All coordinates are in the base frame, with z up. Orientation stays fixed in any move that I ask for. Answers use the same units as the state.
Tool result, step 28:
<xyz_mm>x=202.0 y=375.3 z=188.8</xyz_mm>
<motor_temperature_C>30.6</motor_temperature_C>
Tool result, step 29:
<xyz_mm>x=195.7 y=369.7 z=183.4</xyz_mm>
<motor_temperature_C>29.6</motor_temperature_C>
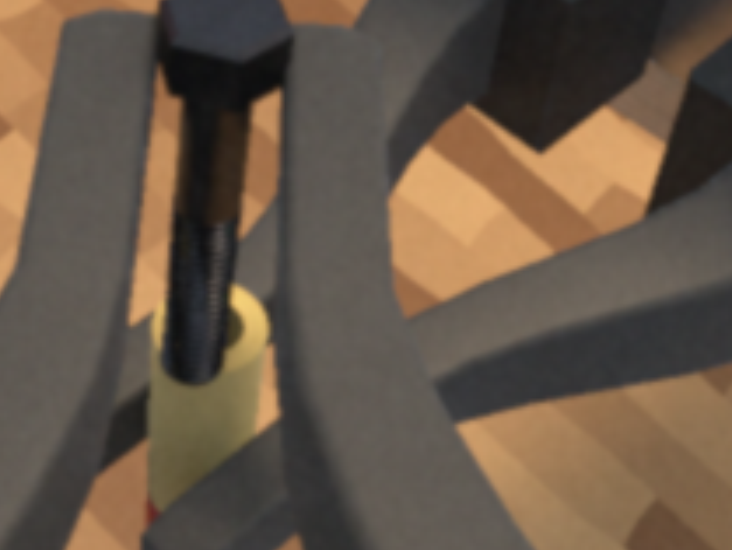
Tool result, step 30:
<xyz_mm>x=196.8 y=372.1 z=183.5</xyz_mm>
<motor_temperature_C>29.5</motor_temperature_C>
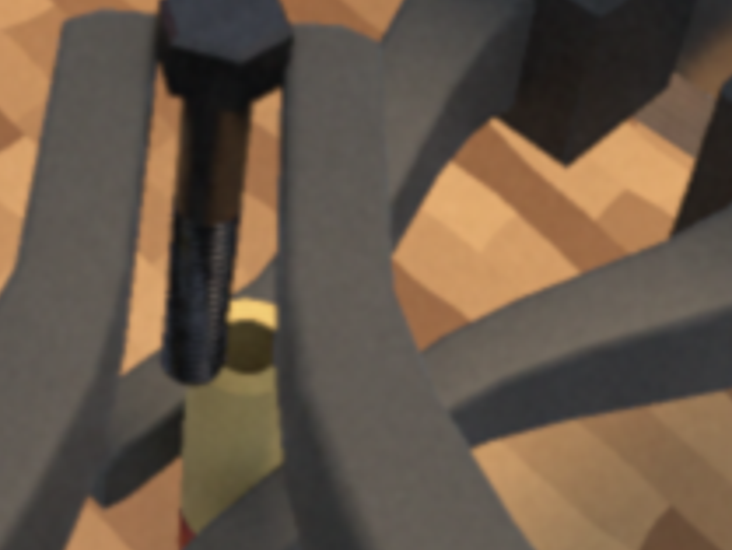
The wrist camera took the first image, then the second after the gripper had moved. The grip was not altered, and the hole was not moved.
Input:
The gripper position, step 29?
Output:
x=195.7 y=369.7 z=183.4

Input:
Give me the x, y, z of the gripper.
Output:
x=196.8 y=372.1 z=183.5

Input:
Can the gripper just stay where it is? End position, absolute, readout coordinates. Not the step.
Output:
x=196.8 y=372.1 z=183.5
